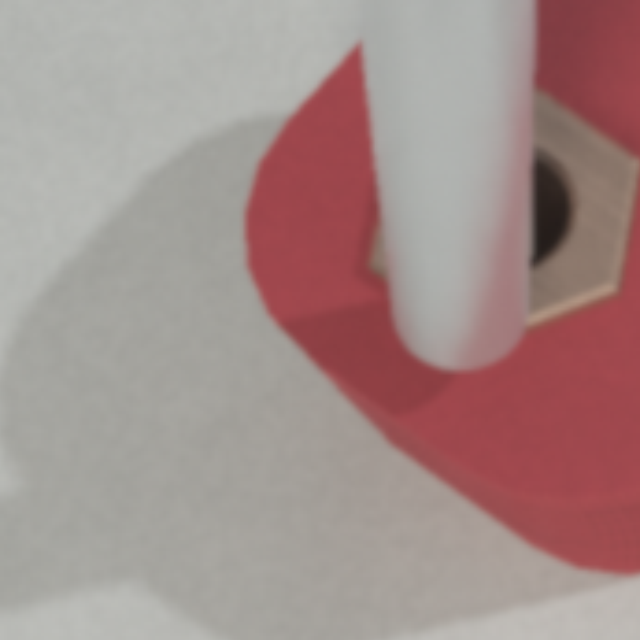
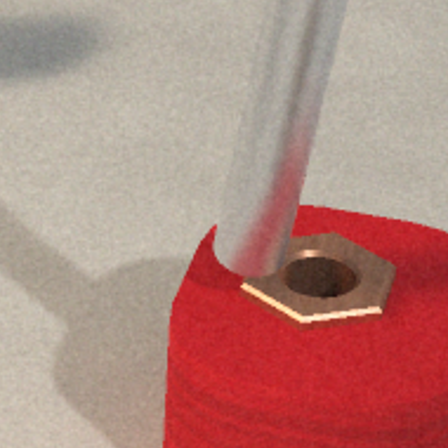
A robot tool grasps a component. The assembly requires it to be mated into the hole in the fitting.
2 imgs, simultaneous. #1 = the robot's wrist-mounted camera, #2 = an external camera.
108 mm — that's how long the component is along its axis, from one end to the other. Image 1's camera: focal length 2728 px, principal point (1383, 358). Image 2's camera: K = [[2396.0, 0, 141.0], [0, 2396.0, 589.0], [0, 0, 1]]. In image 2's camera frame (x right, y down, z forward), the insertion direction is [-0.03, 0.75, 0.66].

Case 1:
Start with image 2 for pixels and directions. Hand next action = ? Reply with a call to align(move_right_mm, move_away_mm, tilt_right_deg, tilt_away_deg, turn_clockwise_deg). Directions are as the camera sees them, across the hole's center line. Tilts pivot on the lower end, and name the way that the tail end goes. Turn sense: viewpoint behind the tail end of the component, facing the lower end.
align(7.4, 2.5, -6, 11, 0)
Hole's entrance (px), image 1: (504, 209)
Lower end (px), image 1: (461, 308)
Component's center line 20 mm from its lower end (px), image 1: (455, 179)
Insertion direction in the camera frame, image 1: [-0.08, 0.31, 0.95]
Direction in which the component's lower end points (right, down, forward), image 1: [-0.29, 0.32, 0.90]
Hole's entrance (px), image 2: (319, 273)
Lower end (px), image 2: (249, 250)
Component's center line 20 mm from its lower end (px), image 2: (283, 103)
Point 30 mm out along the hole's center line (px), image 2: (345, 14)
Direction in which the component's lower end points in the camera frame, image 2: [-0.13, 0.60, 0.79]
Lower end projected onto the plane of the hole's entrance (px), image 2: (247, 281)
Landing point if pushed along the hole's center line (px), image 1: (476, 329)
